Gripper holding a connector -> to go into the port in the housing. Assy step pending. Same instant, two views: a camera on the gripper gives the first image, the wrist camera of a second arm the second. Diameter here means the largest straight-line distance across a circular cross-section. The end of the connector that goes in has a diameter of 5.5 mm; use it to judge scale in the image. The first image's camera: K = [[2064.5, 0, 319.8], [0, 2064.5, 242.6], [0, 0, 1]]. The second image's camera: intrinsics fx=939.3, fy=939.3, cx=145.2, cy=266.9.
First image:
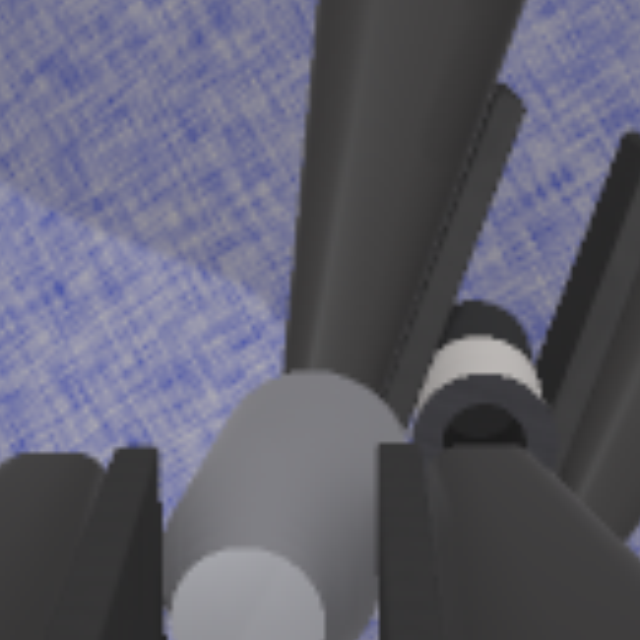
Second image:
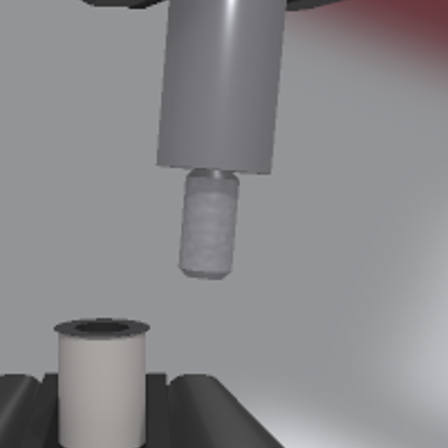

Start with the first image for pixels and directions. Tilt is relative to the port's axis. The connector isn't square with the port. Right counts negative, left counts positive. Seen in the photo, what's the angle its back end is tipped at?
5°
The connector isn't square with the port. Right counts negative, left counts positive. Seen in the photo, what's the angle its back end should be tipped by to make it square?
-5°
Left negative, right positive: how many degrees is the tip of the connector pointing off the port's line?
5°
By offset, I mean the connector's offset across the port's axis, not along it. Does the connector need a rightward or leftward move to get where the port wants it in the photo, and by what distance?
Rightward, 9.9 mm
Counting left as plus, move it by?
-9.9 mm
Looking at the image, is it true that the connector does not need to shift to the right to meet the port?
No
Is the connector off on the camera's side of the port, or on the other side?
the camera's side
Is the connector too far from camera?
No
